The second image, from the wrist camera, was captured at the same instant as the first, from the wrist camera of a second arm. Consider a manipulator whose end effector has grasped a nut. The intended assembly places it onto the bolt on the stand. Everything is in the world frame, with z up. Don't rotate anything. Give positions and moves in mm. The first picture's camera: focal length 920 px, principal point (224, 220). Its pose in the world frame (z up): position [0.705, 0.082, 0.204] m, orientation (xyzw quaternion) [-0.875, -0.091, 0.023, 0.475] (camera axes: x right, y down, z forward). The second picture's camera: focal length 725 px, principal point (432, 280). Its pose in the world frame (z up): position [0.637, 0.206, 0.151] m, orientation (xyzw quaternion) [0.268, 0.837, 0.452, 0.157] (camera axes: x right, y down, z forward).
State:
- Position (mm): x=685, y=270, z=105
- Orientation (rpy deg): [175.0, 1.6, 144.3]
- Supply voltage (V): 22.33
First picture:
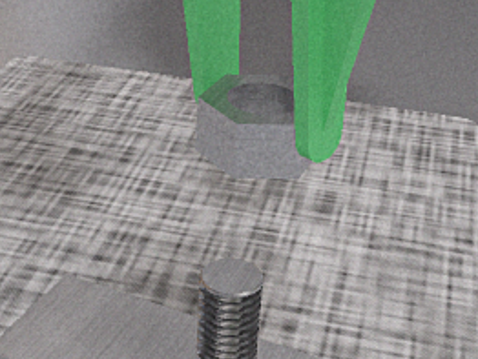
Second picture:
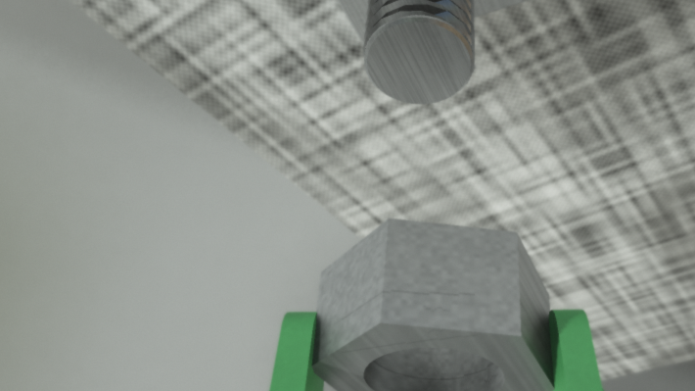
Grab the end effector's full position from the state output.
x=685, y=270, z=105
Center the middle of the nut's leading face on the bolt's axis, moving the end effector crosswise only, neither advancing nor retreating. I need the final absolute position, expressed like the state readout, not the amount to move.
x=682, y=260, z=105
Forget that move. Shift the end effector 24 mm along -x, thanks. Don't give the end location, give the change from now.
x=-24, y=0, z=0
